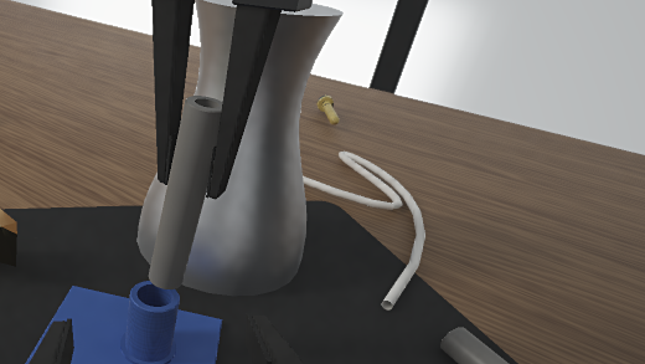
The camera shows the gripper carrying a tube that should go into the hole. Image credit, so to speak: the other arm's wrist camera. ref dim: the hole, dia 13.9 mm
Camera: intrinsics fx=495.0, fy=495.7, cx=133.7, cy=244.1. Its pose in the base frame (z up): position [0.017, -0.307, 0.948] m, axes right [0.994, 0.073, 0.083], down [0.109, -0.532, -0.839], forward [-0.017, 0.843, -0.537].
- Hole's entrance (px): (155, 295)
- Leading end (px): (165, 278)
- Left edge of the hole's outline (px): (137, 292)
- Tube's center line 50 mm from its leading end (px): (193, 159)
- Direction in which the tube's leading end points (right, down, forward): [-0.15, 0.81, 0.57]
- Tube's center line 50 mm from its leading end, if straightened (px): (183, 155)
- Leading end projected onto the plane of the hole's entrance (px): (163, 291)
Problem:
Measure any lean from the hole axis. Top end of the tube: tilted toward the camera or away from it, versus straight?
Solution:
Toward
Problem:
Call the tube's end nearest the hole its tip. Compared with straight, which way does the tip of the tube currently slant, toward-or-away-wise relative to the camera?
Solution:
Away from the camera
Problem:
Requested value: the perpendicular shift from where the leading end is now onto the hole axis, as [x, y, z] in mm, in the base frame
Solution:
[-3.2, -2.6, 0.0]
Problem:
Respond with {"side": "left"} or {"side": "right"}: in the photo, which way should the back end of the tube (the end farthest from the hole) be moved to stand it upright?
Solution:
{"side": "left"}
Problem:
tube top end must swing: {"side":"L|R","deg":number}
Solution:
{"side":"L","deg":4}
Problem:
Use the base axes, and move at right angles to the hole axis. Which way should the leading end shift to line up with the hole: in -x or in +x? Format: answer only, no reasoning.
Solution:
-x
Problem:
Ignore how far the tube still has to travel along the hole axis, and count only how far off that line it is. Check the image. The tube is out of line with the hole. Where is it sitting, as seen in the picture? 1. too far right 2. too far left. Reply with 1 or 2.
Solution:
1
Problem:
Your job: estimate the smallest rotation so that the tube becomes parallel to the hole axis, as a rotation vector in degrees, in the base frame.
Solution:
[-2, -4, 0]
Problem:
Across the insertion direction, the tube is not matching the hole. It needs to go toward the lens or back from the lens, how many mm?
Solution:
Toward the lens, 2.8 mm.
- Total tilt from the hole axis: 4°
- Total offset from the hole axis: 4.2 mm
